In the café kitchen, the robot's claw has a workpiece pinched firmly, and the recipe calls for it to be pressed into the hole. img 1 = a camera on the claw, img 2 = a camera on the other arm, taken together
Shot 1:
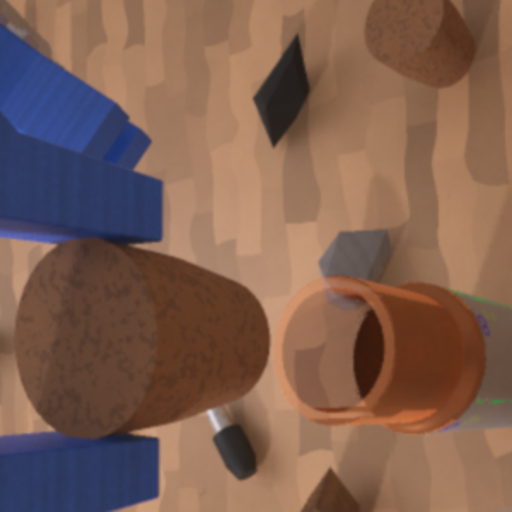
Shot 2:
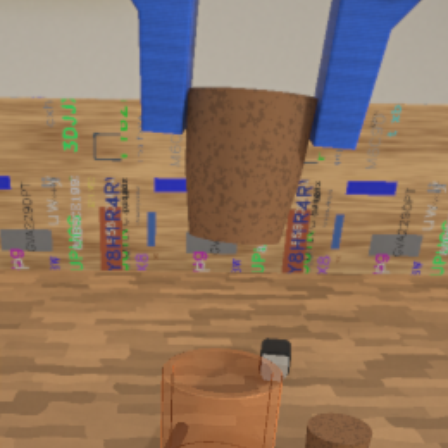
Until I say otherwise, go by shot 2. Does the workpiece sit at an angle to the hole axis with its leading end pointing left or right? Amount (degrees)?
Left, 3.1°
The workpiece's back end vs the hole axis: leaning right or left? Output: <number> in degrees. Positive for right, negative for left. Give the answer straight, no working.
3.1
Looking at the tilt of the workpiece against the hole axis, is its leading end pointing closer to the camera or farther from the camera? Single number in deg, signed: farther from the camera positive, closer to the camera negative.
-5.0
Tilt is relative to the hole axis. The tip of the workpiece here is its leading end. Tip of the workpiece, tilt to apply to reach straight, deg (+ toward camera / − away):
-5.0°
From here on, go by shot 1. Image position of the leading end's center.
(219, 341)
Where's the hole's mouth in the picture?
(331, 350)
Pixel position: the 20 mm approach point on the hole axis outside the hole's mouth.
(277, 344)
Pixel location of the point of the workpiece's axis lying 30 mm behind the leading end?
(98, 338)
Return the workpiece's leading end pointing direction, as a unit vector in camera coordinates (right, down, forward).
[0.48, -0.01, 0.88]
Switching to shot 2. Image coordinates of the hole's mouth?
(222, 370)
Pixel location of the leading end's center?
(234, 237)
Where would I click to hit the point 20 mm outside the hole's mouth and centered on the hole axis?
(227, 305)
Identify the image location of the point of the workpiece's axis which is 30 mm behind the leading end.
(250, 110)
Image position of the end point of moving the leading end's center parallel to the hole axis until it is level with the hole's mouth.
(223, 369)
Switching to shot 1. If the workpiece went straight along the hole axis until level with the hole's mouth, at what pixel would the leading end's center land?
(333, 351)
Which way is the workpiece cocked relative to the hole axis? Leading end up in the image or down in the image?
Up
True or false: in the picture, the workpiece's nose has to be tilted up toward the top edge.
False
